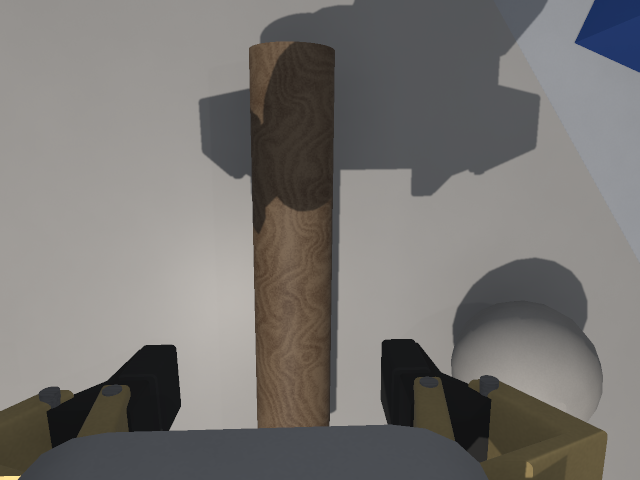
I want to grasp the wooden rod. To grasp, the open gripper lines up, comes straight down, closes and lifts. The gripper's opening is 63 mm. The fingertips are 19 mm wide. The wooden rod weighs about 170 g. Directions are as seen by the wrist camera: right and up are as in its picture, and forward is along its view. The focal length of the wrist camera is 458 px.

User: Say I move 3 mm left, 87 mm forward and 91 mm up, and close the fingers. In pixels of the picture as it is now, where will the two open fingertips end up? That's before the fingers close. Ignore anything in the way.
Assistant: (226, 143) and (352, 141)

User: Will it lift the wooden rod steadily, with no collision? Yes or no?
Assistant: Yes

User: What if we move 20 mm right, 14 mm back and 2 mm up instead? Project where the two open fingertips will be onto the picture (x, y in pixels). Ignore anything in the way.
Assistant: (235, 385) and (457, 380)
